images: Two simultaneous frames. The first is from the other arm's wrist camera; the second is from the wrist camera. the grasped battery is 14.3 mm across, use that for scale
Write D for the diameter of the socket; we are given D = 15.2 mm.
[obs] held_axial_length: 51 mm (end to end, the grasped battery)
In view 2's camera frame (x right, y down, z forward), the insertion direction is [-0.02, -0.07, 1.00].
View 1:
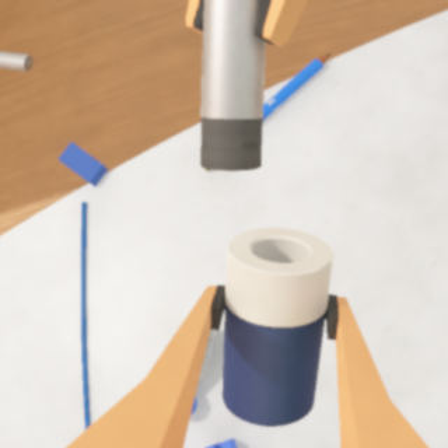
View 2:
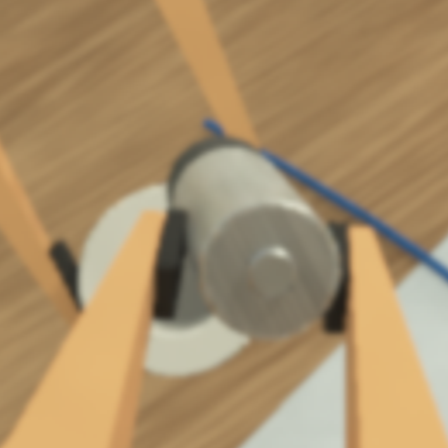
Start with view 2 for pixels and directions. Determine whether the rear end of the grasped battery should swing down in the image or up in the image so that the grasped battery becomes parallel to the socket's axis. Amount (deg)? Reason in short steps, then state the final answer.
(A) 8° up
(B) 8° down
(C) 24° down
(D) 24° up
Tip at [220, 189]
50 mm back along its center line: [270, 271]
If it were straight, that would be at [204, 201]
The difference has a component of 70.6 px down in the image
At about 10.04 px/mm, that's 70.6 / 10.04 = 7.0 mm
Its rear end leans asin(7.0 / 50) = 8° that way, so its tip points up in the image
Final answer: A

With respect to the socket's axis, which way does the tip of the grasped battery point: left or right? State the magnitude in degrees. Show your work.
Tip at [220, 189]
50 mm back along its center line: [270, 271]
If it were straight, that would be at [204, 201]
The difference has a component of 65.7 px right
At about 10.05 px/mm, that's 65.7 / 10.05 = 6.5 mm
Its rear end leans asin(6.5 / 50) = 7° that way, so its tip points left
Final answer: left, 7°

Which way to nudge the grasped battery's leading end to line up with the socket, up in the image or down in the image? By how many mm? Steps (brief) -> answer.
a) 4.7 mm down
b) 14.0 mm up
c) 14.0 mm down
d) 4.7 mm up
Tip at [220, 189], socket at [173, 281]
Gap along the axis ≈ 24.2 mm
Pushed straight in, it lands at [226, 185]
Its miss has a component of 96.0 px up in the image
Scale that way ≈ 6.87 px/mm
Offset = 96.0 / 6.87 = 14.0 mm
Final answer: c
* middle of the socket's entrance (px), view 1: [280, 248]
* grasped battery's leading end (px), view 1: [230, 167]
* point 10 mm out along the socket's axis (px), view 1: [283, 213]
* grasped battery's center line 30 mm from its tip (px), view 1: [234, 39]
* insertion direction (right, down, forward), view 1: [-0.10, 0.84, 0.53]
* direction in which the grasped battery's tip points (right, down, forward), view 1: [-0.05, 0.93, 0.37]
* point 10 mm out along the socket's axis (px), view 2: [169, 287]
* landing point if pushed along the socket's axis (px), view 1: [226, 259]

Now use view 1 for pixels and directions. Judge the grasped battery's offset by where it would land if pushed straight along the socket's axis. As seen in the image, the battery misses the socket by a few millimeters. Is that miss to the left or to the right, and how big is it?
To the left, 13.7 mm

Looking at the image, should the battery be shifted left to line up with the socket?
No

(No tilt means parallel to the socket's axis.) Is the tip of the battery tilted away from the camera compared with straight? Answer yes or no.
no
